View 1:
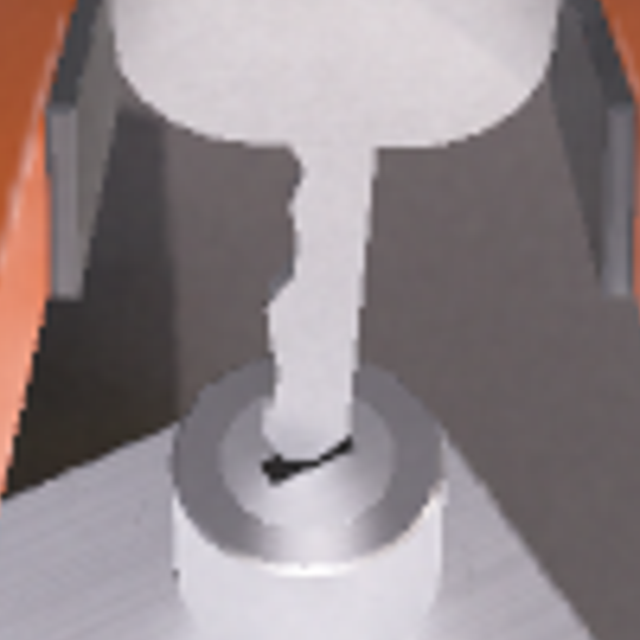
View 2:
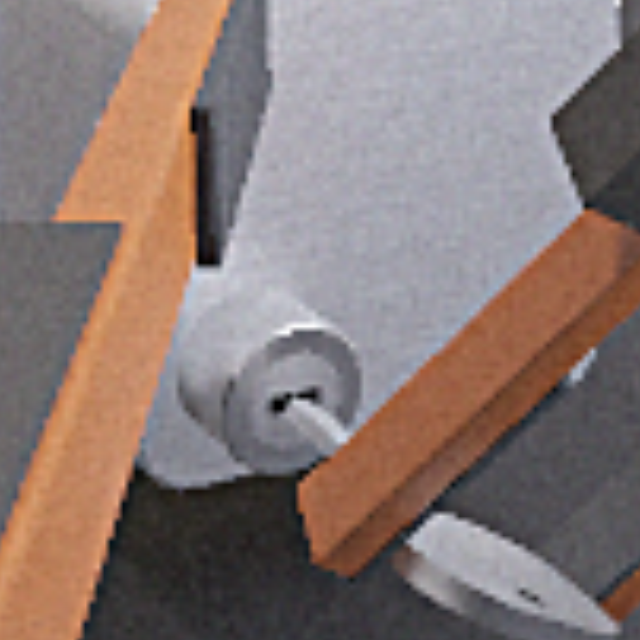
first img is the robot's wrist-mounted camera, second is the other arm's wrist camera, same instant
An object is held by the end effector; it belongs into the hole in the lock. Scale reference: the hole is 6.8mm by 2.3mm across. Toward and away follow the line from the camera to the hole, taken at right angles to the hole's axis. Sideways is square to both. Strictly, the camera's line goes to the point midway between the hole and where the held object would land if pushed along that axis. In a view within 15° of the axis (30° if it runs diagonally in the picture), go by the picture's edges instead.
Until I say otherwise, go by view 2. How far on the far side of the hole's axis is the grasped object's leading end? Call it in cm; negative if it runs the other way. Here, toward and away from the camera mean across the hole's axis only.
0.07

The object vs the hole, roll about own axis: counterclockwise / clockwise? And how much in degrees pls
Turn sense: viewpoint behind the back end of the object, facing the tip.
Clockwise, 29°

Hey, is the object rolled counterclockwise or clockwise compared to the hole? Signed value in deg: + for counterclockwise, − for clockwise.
-29
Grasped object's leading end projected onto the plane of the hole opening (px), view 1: (299,451)
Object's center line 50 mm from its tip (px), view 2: (499,588)
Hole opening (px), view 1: (307,456)
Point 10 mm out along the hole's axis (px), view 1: (306,369)
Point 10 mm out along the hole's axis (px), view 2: (334,433)
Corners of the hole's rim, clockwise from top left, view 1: (258,463), (341,426), (356,448), (273,487)
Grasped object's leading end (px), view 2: (297,405)
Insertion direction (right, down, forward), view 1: [0.01, 0.74, 0.67]
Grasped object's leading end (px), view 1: (299,449)

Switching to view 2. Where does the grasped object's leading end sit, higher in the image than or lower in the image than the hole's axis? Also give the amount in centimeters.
Lower, 0.02 cm
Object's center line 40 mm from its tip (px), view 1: (330,57)
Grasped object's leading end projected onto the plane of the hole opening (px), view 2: (297,405)
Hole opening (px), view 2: (294,400)

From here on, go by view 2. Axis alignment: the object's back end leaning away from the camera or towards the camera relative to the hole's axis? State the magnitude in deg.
Towards, 3°
